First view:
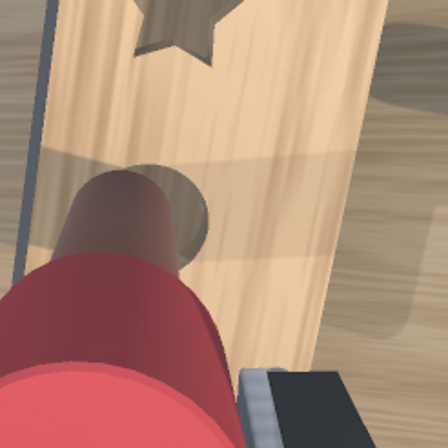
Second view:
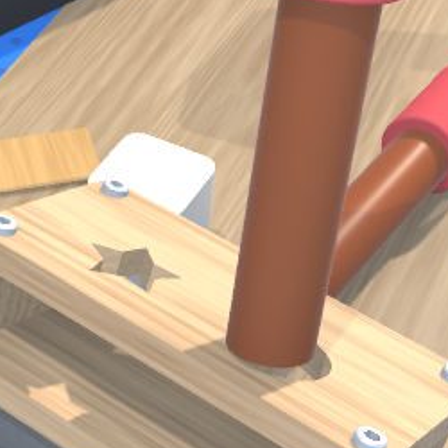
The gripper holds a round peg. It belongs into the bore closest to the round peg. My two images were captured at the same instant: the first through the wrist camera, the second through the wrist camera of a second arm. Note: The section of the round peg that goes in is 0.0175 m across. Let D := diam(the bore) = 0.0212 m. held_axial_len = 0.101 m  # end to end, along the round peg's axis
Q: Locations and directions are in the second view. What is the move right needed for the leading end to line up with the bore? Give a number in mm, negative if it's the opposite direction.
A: 2
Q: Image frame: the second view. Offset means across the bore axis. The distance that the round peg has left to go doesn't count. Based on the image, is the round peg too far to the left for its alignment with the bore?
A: Yes
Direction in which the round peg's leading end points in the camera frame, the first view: [0.07, -0.10, 0.99]
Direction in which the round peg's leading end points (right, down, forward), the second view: [-0.08, 0.86, 0.51]
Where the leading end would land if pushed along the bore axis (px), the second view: (266, 355)
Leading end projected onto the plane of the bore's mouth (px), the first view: (120, 215)
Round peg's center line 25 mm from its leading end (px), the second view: (290, 228)
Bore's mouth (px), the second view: (280, 350)
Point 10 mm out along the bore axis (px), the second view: (296, 307)
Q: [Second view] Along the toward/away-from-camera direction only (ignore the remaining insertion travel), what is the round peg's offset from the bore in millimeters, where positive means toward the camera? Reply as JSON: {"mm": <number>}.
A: {"mm": 4}
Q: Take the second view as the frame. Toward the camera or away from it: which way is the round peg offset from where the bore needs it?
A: Toward
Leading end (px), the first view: (120, 221)
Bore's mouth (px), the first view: (147, 222)
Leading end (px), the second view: (270, 345)
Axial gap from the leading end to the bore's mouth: 3 mm
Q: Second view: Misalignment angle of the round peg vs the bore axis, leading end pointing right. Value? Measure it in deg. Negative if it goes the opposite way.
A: 9
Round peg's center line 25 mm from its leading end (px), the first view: (115, 258)
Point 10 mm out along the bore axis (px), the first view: (150, 245)
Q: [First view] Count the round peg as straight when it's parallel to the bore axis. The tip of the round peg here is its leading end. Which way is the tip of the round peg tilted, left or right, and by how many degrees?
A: Right, 3 degrees
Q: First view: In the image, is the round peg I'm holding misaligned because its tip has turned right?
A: Yes
